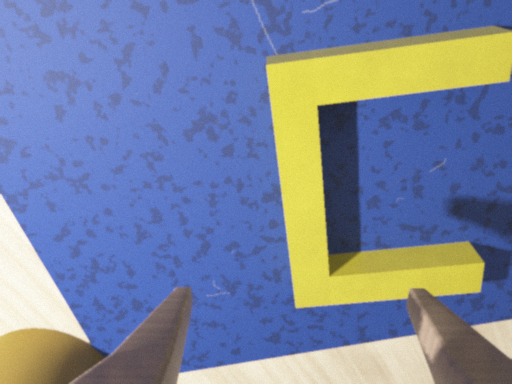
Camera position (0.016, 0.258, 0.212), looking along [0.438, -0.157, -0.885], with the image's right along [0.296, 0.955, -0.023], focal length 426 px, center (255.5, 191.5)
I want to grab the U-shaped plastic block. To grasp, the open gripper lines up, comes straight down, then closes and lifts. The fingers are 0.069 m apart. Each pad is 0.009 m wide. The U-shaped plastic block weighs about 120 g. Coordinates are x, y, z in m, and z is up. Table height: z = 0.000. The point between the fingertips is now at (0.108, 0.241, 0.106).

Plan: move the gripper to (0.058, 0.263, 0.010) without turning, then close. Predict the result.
A finger hits the U-shaped plastic block on the way in.

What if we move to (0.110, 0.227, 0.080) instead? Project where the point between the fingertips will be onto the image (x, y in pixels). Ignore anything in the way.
(261, 262)
